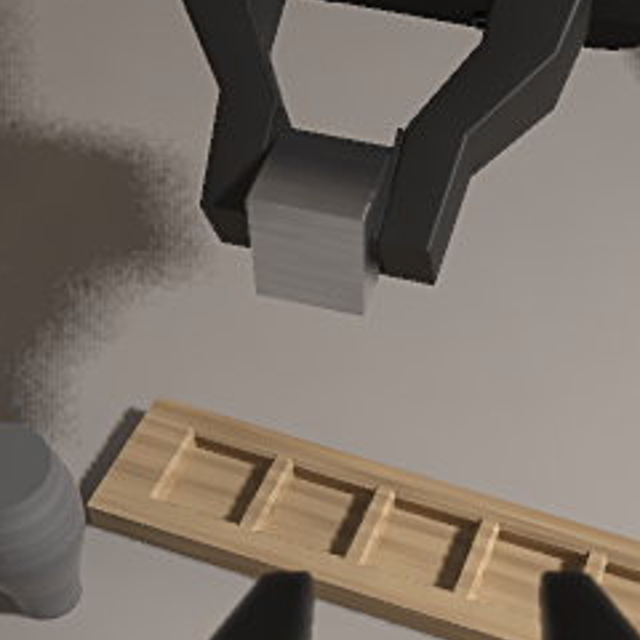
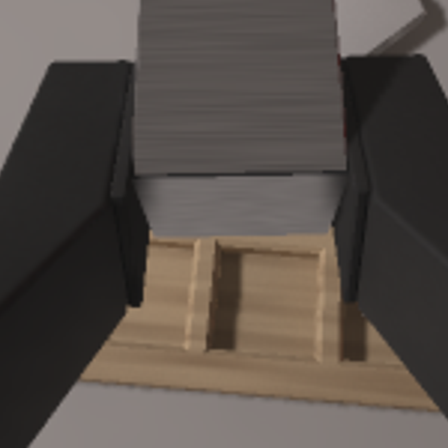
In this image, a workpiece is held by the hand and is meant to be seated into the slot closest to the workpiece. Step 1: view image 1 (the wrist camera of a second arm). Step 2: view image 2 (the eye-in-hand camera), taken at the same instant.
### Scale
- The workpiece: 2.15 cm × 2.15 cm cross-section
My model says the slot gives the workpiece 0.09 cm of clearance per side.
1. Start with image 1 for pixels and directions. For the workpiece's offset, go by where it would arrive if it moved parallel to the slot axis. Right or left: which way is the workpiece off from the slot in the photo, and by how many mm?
Right, 4.6 mm

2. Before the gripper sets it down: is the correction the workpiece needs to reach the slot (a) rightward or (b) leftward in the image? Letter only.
b

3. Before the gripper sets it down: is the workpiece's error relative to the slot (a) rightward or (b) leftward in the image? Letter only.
a

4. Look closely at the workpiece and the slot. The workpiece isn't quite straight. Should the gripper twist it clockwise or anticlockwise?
clockwise

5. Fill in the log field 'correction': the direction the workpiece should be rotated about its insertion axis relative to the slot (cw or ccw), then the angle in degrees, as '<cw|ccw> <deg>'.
cw 6

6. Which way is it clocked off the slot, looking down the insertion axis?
Counterclockwise

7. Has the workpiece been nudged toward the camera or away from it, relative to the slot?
Toward it
